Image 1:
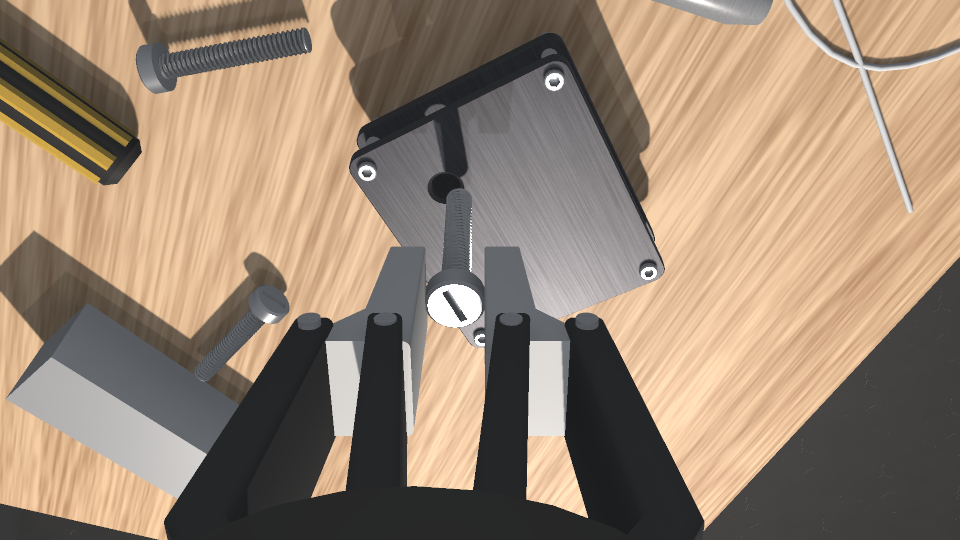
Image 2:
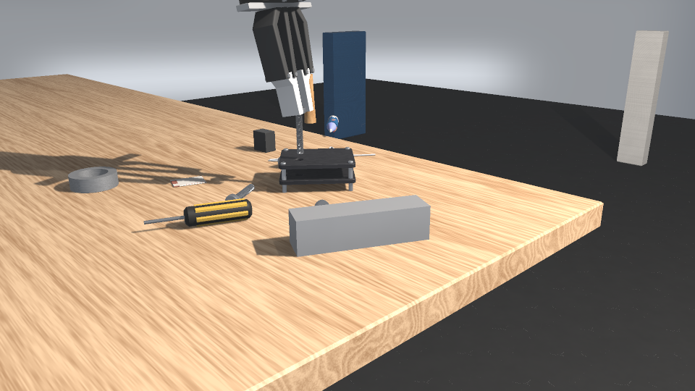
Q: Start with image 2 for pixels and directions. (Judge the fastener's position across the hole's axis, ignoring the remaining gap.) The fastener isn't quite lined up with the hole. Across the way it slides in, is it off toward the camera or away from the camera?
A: away

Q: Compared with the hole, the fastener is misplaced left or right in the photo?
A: Right

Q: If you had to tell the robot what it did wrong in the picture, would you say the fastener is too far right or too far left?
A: I'd say it's too far right.

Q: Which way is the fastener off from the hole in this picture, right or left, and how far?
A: Right, 2 mm
